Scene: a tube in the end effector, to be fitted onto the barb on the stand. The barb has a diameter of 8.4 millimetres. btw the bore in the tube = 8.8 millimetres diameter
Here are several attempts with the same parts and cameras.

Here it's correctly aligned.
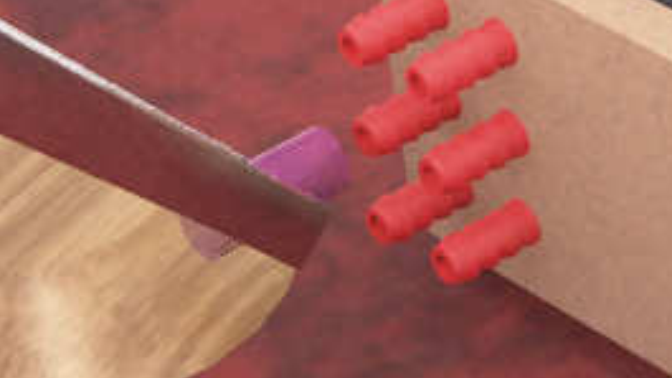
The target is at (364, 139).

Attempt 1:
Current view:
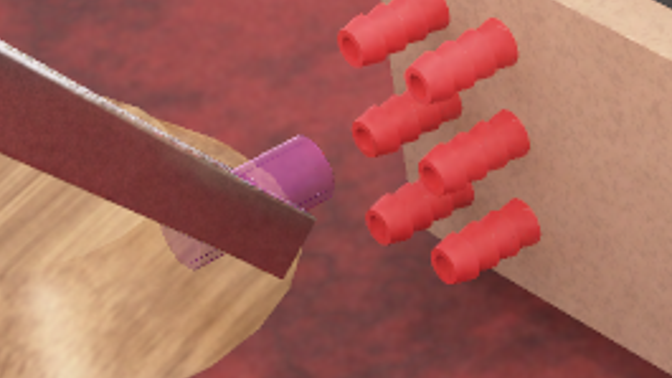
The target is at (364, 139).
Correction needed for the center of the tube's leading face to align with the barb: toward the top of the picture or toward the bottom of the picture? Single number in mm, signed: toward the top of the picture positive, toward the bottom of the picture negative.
0.0

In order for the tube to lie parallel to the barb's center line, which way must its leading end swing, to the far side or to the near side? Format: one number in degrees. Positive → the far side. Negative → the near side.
0

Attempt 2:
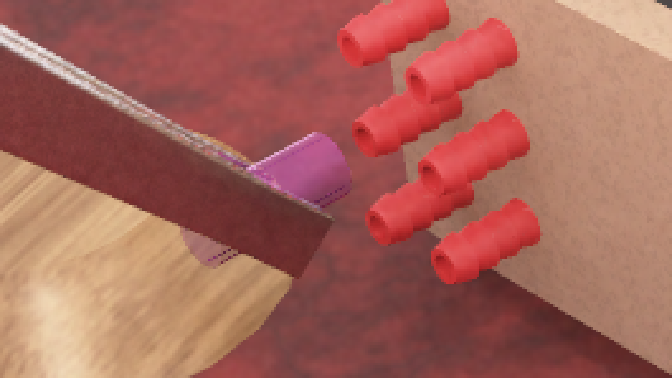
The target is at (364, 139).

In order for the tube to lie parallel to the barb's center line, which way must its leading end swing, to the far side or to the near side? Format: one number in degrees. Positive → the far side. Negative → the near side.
0

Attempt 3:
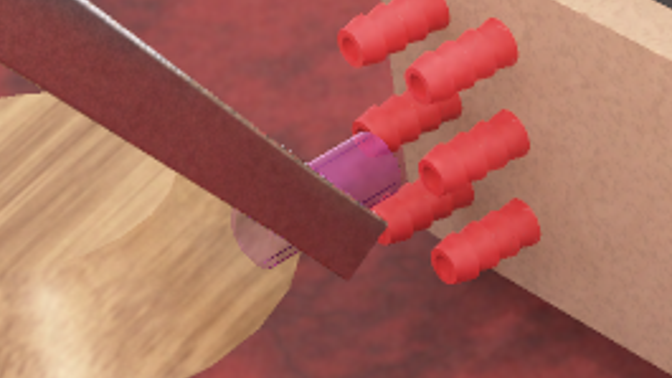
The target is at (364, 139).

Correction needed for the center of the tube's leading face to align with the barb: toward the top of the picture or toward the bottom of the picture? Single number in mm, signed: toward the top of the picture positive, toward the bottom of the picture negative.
4.4

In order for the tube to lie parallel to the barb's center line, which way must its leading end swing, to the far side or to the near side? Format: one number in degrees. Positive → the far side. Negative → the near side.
-3
